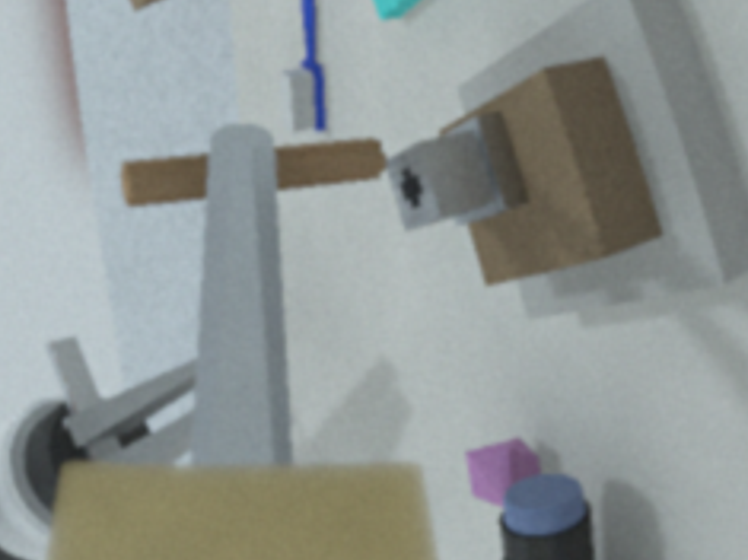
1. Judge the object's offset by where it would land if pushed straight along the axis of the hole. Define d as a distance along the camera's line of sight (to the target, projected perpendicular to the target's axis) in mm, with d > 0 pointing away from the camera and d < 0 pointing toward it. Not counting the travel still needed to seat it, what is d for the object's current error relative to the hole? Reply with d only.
4.3

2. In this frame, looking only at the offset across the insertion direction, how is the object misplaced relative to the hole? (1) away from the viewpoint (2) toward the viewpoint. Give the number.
1

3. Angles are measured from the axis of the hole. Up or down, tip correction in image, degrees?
Up 6°

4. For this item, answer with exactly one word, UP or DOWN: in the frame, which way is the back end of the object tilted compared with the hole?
UP

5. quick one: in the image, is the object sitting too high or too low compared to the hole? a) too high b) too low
a

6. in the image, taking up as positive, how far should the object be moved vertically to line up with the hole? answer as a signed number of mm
-7.4 mm

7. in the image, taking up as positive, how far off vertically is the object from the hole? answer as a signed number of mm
+7.4 mm
